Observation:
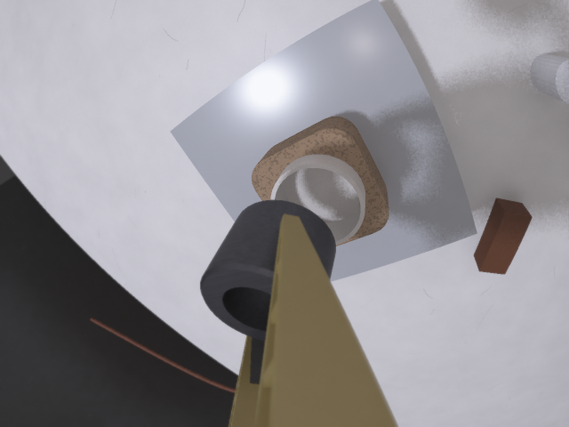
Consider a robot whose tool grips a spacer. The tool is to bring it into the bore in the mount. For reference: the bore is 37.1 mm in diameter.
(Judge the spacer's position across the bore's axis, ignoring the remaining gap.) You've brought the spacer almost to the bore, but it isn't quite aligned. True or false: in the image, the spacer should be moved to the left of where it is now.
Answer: False
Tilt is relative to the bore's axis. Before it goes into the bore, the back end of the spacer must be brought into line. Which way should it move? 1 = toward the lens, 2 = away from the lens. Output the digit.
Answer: 1
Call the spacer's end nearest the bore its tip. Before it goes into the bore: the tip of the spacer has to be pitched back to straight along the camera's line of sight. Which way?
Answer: Away from the lens
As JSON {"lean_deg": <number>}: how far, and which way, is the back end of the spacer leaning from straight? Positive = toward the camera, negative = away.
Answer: {"lean_deg": -5}
